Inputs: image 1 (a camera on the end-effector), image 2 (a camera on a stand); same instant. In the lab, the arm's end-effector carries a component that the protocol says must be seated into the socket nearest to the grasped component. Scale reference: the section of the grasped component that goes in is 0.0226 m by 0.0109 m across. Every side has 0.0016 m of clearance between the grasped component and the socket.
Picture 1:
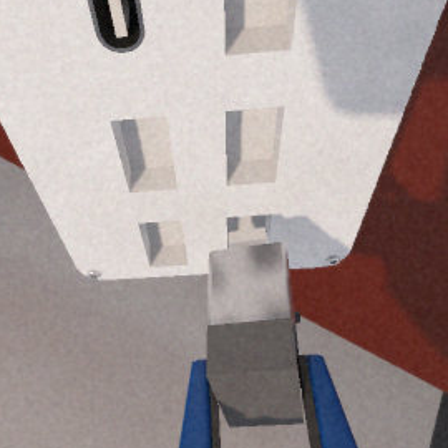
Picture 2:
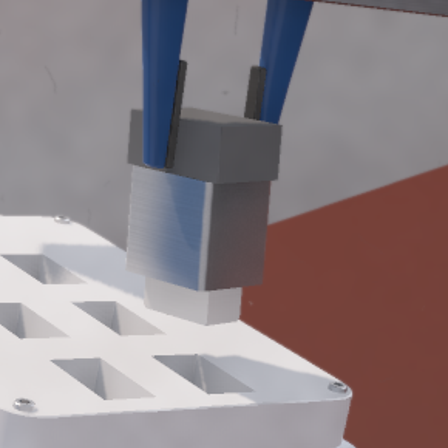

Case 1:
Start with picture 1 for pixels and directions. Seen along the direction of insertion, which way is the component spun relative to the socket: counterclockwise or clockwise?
It's spun counterclockwise.

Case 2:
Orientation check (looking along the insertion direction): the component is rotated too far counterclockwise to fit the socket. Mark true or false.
True

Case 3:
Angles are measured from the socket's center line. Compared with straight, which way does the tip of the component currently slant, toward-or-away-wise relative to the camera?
Away from the camera

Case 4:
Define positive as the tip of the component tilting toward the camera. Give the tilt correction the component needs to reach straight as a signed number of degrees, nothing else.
7

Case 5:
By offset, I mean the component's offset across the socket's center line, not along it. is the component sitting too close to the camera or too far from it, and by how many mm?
too close to the camera, 9.0 mm

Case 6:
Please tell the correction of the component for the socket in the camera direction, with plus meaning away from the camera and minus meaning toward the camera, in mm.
+9.0 mm

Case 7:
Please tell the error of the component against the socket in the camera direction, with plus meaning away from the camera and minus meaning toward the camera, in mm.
-9.0 mm

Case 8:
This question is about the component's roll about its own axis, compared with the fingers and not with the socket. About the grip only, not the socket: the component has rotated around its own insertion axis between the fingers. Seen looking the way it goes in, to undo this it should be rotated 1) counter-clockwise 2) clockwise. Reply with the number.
2

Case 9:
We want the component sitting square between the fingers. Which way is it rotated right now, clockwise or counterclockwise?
Right now it's rotated counterclockwise, by 9°.

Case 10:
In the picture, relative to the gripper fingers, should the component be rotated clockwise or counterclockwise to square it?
It should be rotated clockwise.

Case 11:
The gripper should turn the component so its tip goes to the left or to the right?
So the tip goes to the left.
